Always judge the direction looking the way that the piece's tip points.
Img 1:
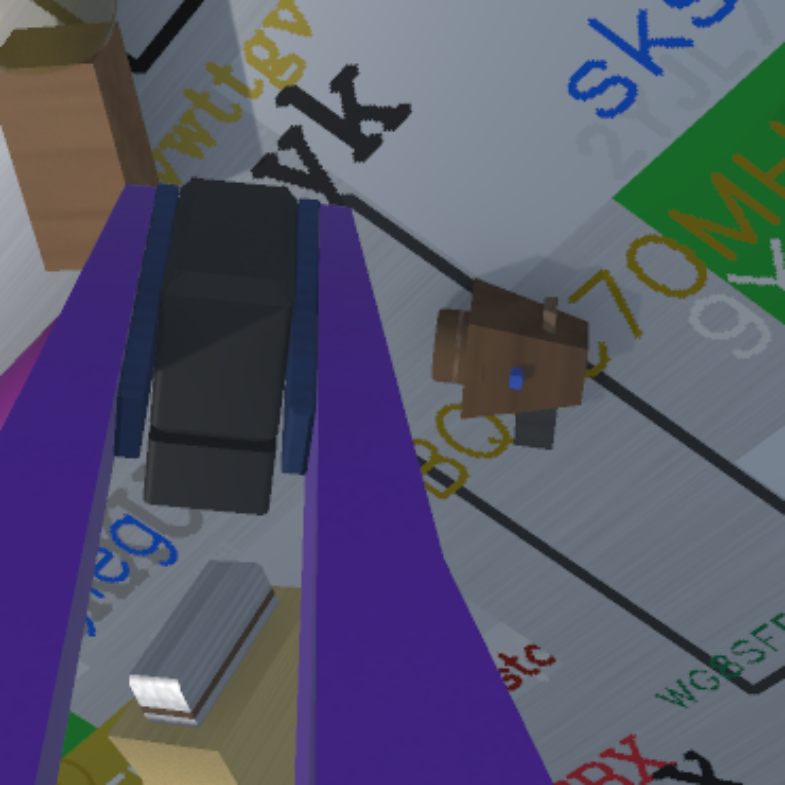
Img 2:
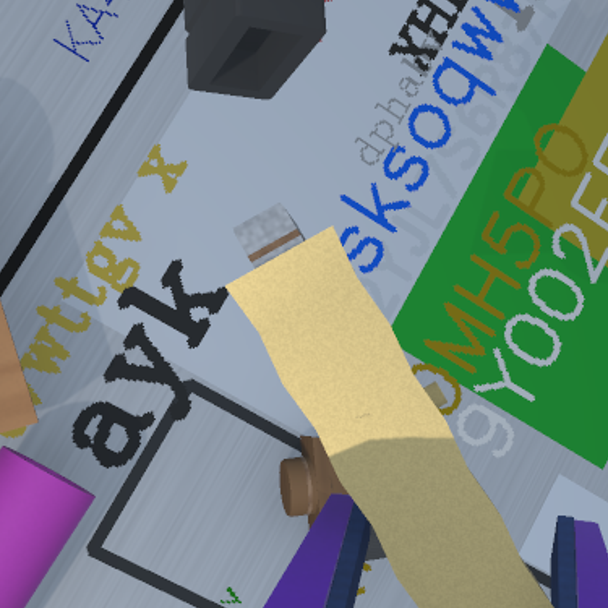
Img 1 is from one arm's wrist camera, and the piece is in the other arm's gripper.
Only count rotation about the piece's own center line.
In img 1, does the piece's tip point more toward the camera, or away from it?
Toward
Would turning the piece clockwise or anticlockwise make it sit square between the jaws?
Anticlockwise
